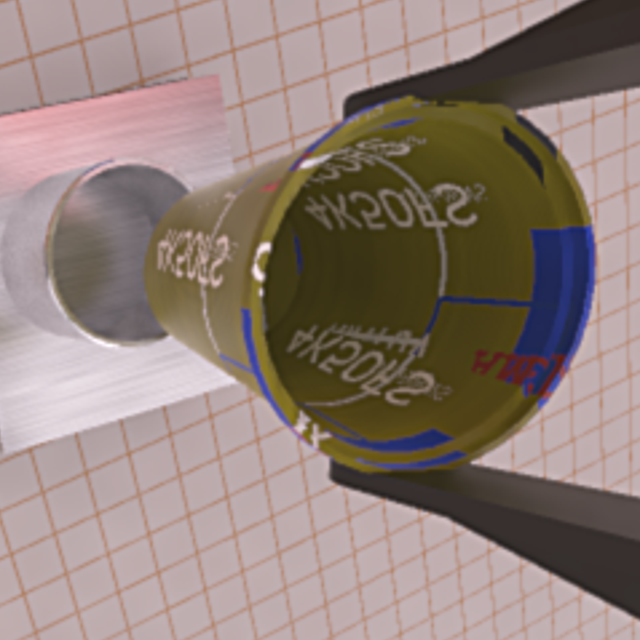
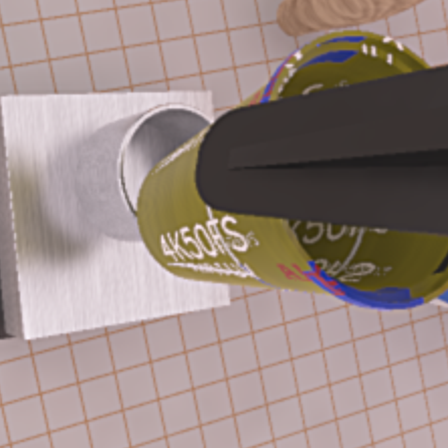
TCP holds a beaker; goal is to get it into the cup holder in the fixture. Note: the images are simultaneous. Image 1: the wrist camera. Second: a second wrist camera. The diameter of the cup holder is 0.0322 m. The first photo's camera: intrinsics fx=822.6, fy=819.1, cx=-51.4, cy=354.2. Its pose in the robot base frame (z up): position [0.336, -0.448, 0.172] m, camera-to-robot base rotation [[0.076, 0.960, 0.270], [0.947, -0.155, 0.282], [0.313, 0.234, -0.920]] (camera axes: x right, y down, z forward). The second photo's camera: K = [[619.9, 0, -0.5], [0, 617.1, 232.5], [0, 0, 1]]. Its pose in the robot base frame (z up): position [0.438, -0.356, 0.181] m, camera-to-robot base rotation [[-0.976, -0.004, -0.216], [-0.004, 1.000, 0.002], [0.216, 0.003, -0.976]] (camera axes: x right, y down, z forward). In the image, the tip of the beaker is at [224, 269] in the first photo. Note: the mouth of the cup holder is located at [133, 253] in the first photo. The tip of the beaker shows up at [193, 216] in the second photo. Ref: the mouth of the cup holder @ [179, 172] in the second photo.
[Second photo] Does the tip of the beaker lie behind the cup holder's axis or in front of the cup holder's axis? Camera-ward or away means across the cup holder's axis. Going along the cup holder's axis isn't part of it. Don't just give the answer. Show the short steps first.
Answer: The second photo: tip at [193, 216], cup holder at [179, 172]
The first photo: tip at [224, 269], cup holder at [133, 253]
Let g be the gap along the axis, d the offset away from the second photo's camera, and s the offset downward in the second photo
s ≈ 10.8 mm
In the second photo it looks 1.5 mm out along the axis: 0.6 g + 0.8 d - 0.05 s = 1.5
In the first photo it looks 3.0 mm across the axis (down is positive): -0.98 d - 0.22 s = 3.0
Solving: g = 10.7 mm, d = -5.5 mm
=> in front
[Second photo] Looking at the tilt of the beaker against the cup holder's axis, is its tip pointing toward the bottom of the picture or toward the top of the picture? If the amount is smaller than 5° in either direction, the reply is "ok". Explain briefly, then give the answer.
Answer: Tip at [193, 216]
10 mm back along its center line: [221, 208]
If it were straight, that would be at [222, 214]
The difference has a component of 6.1 px toward the top of the picture
At about 4.65 px/mm, that's 6.1 / 4.65 = 1.3 mm
Its back end leans asin(1.3 / 10) = 7° that way, so its tip points toward the bottom of the picture
=> down
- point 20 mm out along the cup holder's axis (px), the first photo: [196, 252]
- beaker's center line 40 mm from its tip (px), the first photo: [380, 286]
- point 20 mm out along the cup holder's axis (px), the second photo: [236, 163]
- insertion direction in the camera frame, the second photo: [-0.34, 0.01, 0.94]
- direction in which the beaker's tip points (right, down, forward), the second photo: [-0.31, 0.14, 0.94]
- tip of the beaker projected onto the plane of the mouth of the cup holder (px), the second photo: [165, 218]
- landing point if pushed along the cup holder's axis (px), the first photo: [189, 268]
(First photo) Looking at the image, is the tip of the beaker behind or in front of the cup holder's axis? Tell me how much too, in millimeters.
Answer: behind, 11.8 mm
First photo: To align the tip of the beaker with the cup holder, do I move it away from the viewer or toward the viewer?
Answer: toward
